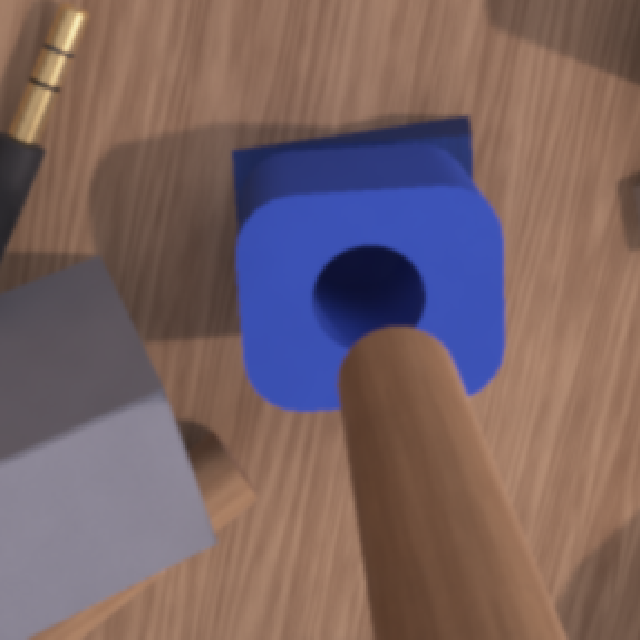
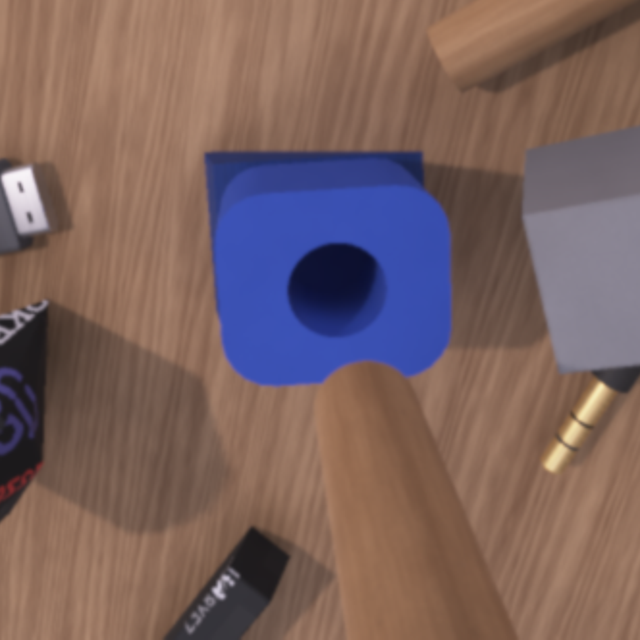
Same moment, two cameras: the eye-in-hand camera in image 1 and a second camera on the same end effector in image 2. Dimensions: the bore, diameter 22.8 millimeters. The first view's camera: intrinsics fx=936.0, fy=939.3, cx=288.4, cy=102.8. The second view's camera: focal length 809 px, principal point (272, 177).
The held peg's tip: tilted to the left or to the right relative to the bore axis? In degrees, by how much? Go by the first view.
0°
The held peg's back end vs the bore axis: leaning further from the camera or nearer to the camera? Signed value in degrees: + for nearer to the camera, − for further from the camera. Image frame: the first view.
0
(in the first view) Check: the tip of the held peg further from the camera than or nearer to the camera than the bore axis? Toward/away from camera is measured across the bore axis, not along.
nearer
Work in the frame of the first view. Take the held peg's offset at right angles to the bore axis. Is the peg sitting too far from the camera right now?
No
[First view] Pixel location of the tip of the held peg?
(397, 382)
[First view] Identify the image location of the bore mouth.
(369, 299)
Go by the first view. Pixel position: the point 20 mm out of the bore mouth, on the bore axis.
(380, 344)
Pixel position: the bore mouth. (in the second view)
(337, 290)
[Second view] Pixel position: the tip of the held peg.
(365, 409)
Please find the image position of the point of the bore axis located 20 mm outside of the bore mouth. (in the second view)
(347, 323)
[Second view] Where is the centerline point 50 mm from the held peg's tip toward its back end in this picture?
(424, 619)
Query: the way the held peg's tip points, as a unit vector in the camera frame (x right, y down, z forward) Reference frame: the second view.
[-0.02, -0.20, 0.98]
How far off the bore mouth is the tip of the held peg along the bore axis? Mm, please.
44.8 mm
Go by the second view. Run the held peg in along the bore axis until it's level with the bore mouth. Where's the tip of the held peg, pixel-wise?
(339, 315)
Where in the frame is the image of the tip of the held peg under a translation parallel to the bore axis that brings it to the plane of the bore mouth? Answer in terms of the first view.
(366, 270)
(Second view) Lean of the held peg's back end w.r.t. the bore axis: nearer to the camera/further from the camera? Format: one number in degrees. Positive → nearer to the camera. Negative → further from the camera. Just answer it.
0
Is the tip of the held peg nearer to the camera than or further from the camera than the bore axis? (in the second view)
further
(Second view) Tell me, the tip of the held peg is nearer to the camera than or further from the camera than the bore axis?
further
